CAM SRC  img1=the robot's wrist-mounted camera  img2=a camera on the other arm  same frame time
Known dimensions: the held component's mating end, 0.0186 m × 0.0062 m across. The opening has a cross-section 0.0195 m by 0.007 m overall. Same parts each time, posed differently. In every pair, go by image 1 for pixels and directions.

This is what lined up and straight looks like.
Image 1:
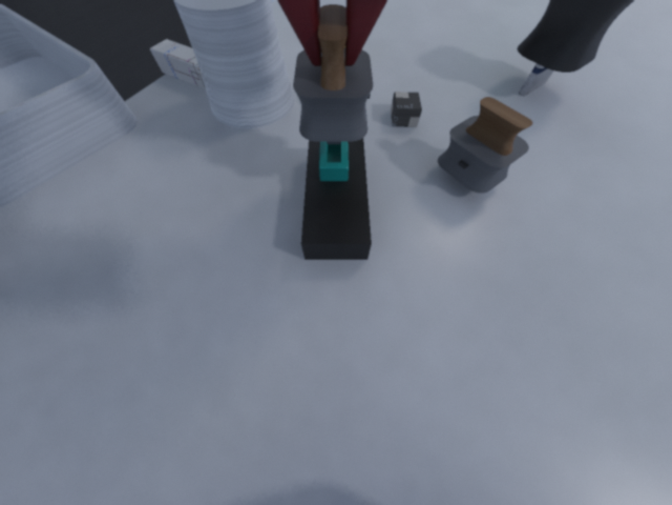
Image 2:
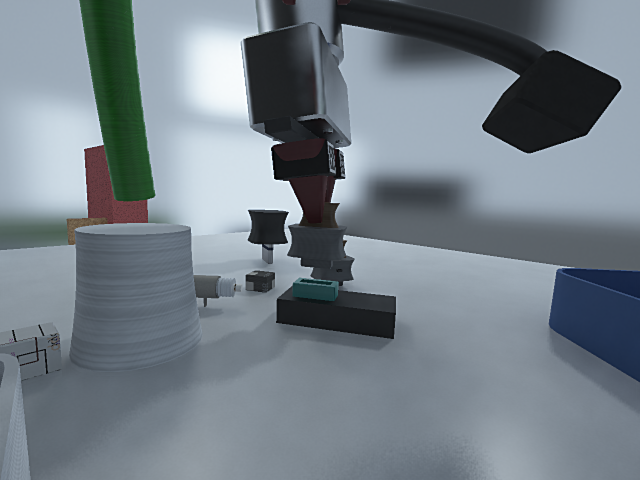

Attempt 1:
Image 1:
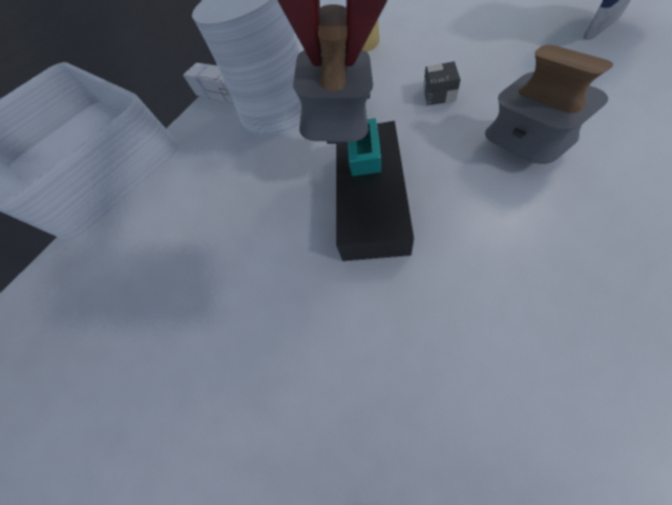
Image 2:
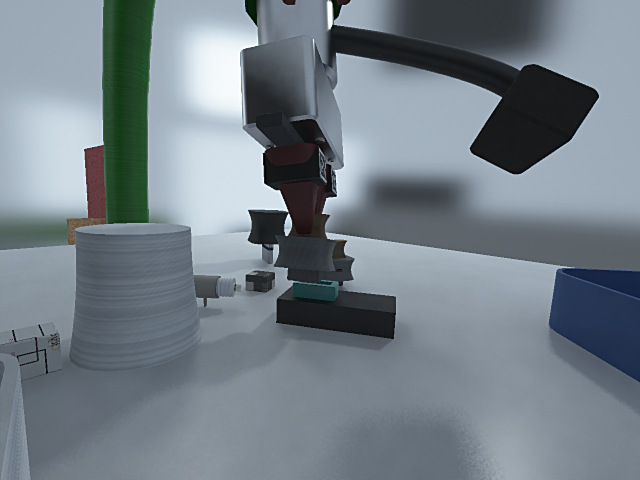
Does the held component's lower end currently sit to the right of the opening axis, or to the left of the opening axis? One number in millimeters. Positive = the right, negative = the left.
-12.2

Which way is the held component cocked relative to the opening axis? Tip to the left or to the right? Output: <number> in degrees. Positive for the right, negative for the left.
-11

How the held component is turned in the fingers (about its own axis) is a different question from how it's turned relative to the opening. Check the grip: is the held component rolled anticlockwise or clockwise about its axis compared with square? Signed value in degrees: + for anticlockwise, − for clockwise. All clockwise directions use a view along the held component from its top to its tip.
0

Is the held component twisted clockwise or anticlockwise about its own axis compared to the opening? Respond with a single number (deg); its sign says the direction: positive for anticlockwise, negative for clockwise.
0

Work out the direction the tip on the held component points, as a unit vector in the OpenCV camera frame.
[0.00, 0.47, 0.88]

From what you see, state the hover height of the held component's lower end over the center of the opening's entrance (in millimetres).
3.3

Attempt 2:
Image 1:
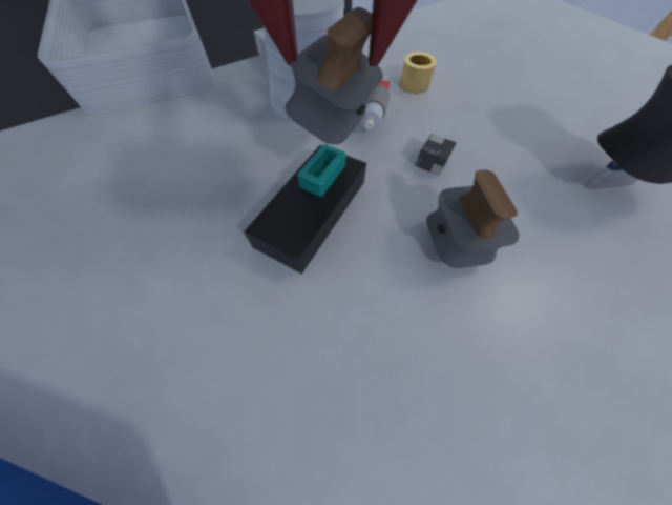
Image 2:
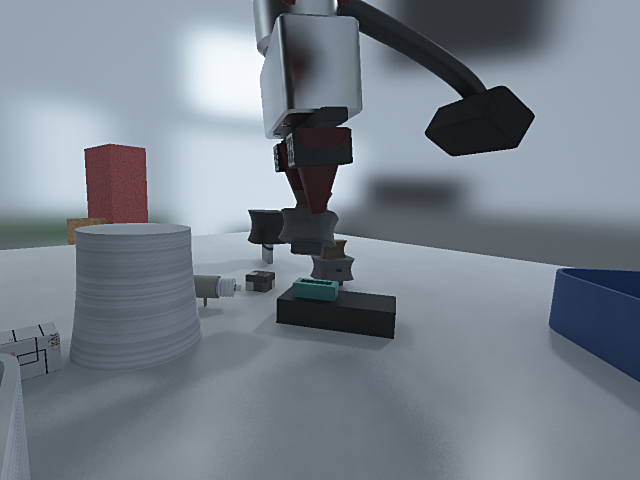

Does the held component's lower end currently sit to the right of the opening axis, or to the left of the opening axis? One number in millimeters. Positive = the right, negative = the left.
1.3

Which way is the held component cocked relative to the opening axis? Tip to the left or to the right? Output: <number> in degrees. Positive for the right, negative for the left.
-16

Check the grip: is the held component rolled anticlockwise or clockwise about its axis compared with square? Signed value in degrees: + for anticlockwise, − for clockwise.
-30

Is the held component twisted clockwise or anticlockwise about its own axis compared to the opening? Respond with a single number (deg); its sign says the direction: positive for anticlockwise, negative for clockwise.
0

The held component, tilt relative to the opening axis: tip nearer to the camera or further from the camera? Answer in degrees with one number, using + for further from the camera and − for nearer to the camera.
9

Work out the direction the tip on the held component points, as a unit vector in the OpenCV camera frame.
[-0.29, 0.33, 0.90]

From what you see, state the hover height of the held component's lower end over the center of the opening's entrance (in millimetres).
17.0

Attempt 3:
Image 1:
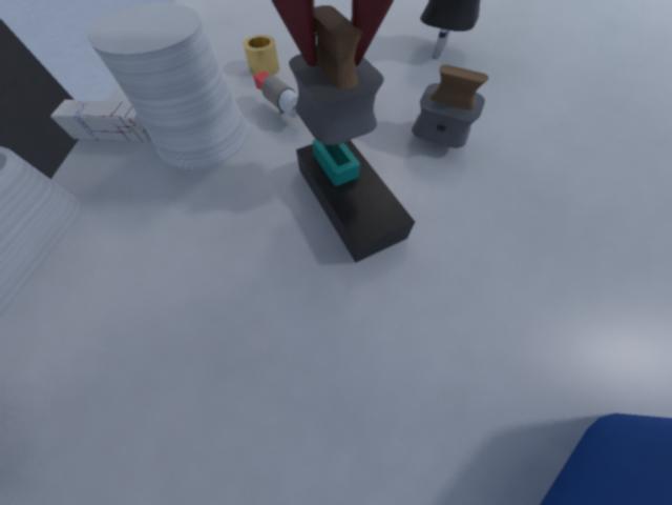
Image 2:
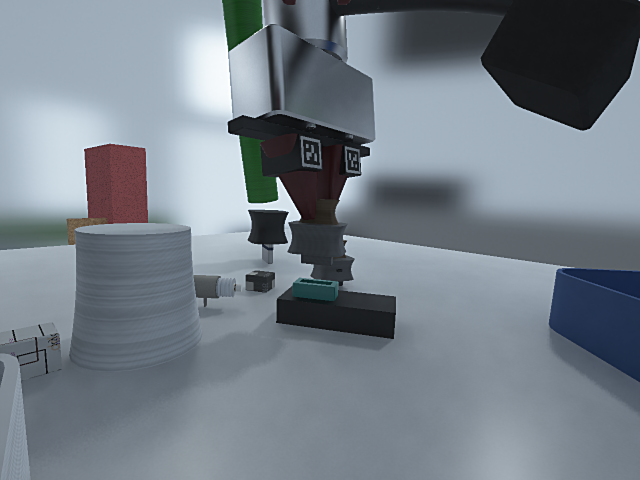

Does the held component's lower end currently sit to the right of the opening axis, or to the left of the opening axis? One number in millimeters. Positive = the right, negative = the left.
0.0

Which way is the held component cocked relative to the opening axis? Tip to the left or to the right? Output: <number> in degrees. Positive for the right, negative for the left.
0

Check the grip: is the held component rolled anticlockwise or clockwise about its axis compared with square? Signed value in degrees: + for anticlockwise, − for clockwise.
27

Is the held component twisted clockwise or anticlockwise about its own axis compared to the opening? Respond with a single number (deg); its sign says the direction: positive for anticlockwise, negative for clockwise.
0

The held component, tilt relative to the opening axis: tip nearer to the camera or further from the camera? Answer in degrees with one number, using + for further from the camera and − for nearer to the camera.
0

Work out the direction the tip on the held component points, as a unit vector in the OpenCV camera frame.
[0.00, 0.47, 0.88]

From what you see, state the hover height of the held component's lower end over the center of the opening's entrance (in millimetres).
11.5

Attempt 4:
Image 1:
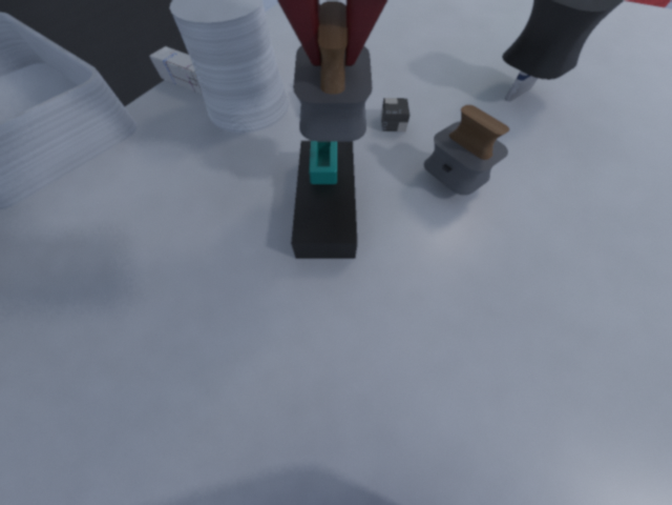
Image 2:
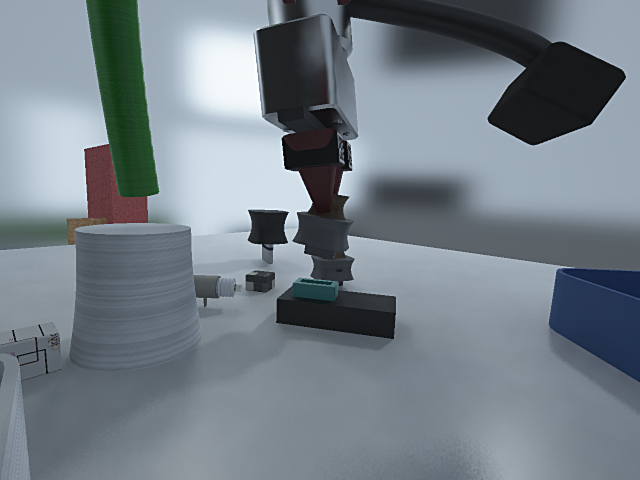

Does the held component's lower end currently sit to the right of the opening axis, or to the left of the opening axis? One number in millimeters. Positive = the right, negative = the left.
5.0

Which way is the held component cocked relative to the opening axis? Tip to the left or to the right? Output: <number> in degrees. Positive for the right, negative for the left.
0

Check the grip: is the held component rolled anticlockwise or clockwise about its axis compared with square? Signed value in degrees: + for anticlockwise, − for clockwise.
0

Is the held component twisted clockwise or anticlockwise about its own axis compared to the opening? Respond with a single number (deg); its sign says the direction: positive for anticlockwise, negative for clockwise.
0

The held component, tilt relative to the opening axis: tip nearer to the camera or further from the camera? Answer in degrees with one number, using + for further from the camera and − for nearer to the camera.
7

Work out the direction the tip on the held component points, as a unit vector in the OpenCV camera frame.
[-0.01, 0.36, 0.93]

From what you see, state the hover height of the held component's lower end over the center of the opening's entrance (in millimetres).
15.5
